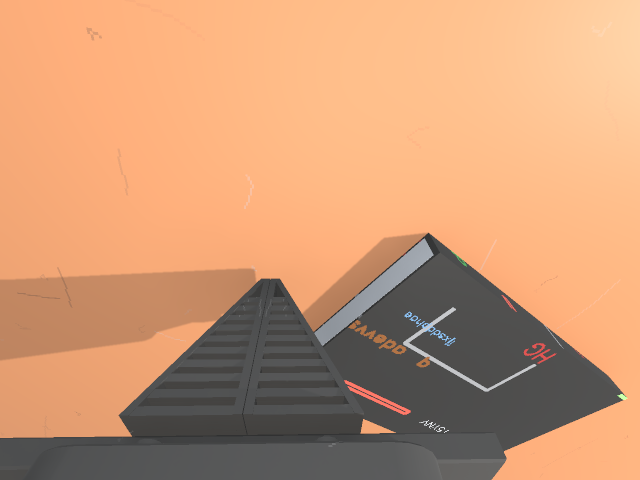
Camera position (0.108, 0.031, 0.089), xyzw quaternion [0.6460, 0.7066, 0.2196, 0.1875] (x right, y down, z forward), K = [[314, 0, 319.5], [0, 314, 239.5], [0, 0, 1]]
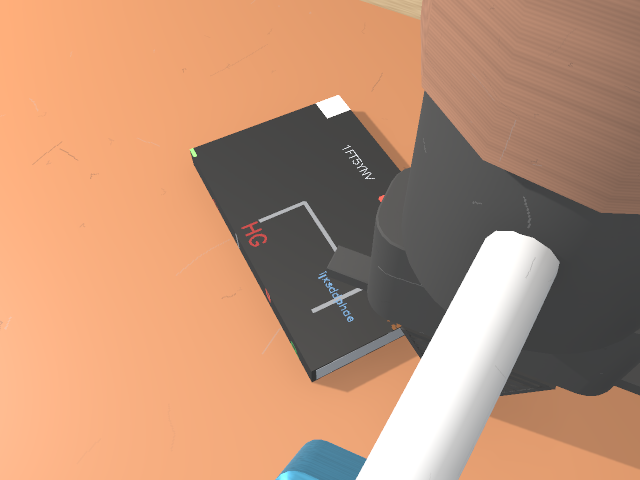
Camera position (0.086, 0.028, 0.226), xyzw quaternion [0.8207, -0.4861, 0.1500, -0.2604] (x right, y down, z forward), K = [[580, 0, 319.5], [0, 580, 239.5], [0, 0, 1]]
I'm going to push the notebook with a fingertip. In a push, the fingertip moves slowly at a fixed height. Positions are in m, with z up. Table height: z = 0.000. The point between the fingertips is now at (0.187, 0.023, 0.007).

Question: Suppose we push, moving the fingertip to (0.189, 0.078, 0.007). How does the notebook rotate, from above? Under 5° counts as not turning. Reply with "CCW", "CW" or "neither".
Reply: CW

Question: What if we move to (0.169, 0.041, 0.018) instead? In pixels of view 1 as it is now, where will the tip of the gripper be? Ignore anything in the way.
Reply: (328, 282)

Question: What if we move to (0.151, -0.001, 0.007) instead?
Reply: (189, 199)

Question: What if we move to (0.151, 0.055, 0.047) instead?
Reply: (419, 314)
